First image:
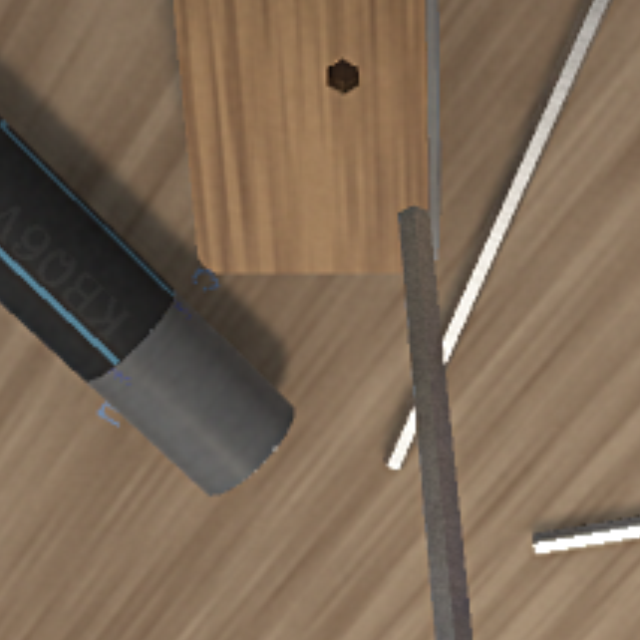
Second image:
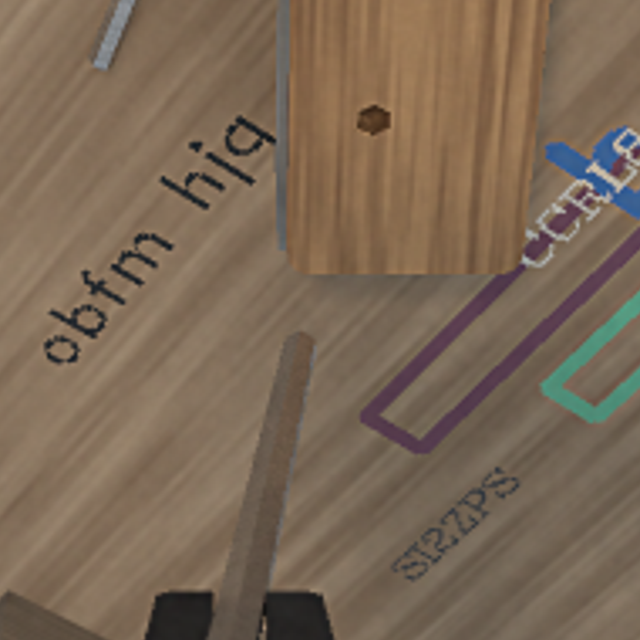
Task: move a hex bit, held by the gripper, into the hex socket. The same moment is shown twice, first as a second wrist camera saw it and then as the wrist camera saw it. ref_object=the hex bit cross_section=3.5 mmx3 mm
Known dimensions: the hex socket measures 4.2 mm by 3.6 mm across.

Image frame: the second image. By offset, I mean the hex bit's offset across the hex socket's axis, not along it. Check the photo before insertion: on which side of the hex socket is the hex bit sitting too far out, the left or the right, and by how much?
The left, 9.7 mm
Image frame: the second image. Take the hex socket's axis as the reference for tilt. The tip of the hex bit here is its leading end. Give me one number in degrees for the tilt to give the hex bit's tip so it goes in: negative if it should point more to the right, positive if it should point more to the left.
+3°
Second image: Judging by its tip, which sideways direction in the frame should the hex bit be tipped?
Left
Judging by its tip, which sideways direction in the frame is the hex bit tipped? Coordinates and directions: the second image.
Right
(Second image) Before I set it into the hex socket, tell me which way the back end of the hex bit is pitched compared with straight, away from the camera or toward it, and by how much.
Toward the camera by 23°
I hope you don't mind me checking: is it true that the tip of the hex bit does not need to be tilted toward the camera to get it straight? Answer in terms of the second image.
No
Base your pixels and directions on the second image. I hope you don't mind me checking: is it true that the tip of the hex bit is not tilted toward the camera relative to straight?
Yes
